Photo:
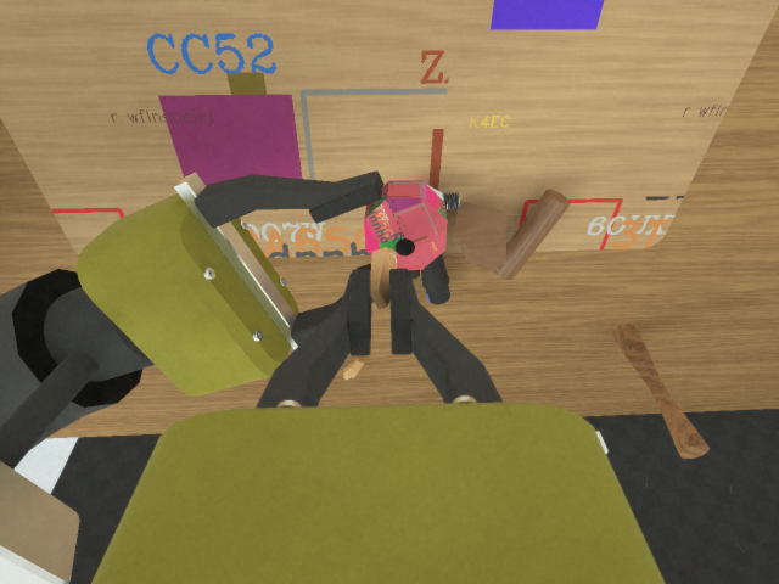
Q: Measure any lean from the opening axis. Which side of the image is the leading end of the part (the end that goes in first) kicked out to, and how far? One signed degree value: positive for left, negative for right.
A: -4°
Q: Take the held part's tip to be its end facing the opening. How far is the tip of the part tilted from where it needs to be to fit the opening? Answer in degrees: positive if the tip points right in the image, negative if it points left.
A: +4°
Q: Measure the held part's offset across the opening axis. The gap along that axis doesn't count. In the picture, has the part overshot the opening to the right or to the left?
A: It has overshot to the left.
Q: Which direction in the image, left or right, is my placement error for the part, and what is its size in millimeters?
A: Left, 6 mm
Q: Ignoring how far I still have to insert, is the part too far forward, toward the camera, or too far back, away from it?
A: It's too far back.
